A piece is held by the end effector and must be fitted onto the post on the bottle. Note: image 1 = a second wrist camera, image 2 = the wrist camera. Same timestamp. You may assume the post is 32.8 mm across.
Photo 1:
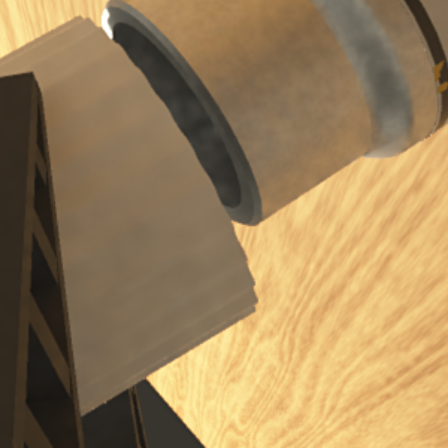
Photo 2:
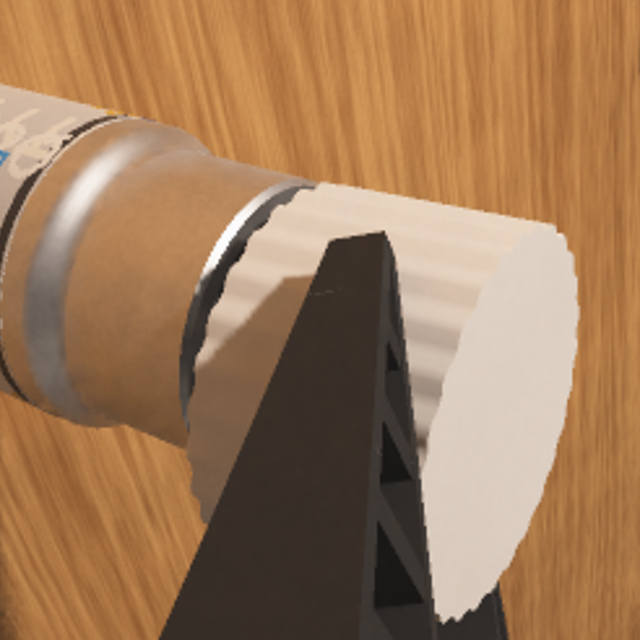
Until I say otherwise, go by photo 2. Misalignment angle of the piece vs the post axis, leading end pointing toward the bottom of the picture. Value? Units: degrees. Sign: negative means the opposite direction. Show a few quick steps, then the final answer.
Leading end at [299, 370]
20 mm back along its center line: [474, 417]
If it were straight, that would be at [470, 426]
The difference has a component of 9.6 px toward the top of the picture
At about 10.15 px/mm, that's 9.6 / 10.15 = 0.9 mm
Its back end leans asin(0.9 / 20) = 3° that way, so its leading end points toward the bottom of the picture
Answer: 3
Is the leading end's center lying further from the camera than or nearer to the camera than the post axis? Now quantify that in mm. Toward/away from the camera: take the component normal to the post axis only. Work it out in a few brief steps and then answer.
Photo 2: leading end at [299, 370], post at [278, 326]
Photo 1: leading end at [157, 160], post at [173, 114]
Let g be the gap along the axis, d the offset away from photo 2's camera, and s the offset downward in photo 2
s ≈ 3.8 mm
In photo 2 it looks 3.5 mm out along the axis: 0.86 g + 0.51 d - 0.01 s = 3.5
In photo 1 it looks 3.7 mm across the axis (down is positive): -0.86 d + 0.51 s = 3.7
Solving: g = 5.3 mm, d = -2.0 mm
Answer: 2.0 mm nearer
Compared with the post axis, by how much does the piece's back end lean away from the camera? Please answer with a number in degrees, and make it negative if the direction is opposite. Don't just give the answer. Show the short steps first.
Leading end at [299, 370]
20 mm back along its center line: [474, 417]
If it were straight, that would be at [470, 426]
The difference has a component of 1.7 px further from the camera
At about 3.58 px/mm, that's 1.7 / 3.58 = 0.5 mm
Its back end leans asin(0.5 / 20) = 1° that way, so its leading end points nearer to the camera
Answer: 1
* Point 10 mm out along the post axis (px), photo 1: [106, 156]
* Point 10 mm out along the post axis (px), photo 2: [357, 351]
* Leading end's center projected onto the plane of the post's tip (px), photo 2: [258, 356]
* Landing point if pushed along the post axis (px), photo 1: [193, 137]
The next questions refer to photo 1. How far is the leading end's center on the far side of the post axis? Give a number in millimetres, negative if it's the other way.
-2.2
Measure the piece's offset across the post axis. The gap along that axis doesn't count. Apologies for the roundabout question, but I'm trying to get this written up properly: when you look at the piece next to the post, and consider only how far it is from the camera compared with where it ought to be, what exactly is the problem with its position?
It's too close to the camera
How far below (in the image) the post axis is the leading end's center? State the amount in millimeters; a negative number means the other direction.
3.7
